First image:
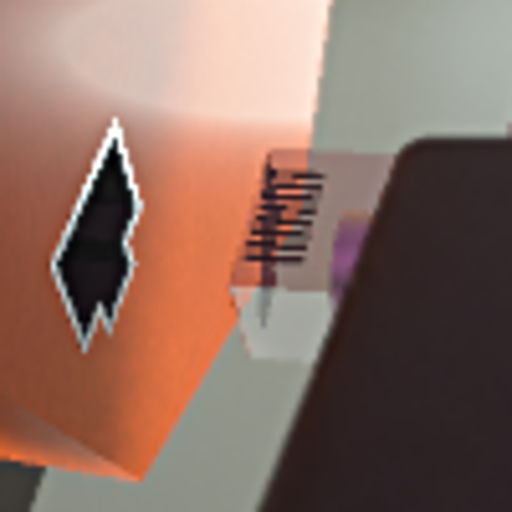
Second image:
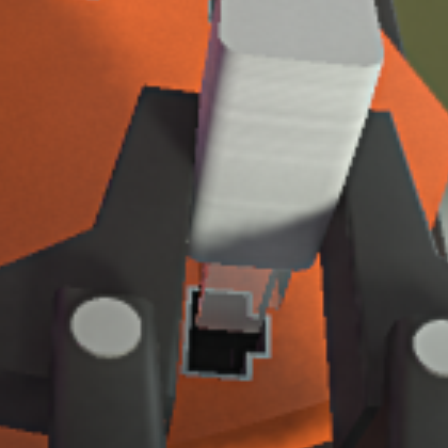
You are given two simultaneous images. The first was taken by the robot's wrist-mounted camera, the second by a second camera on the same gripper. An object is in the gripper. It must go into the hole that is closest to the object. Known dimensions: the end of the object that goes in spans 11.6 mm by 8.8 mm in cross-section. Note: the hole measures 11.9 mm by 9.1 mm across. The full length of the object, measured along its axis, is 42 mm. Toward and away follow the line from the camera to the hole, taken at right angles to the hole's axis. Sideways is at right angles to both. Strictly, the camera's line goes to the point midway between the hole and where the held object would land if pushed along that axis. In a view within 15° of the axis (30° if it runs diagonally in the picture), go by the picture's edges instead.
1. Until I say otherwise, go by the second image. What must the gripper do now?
It's lined up and straight, so push it straight in.
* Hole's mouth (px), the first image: (98, 234)
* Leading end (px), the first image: (256, 250)
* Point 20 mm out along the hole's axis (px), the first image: (418, 260)
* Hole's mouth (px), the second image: (218, 332)
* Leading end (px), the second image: (229, 288)
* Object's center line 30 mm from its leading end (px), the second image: (275, 103)
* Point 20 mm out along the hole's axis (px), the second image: (241, 239)
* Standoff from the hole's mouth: 10 mm
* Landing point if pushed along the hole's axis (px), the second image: (218, 332)
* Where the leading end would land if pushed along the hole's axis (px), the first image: (98, 234)

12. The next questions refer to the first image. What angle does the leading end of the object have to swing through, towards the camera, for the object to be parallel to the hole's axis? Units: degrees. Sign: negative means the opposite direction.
0

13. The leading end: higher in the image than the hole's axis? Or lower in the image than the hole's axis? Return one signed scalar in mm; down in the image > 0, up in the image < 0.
0
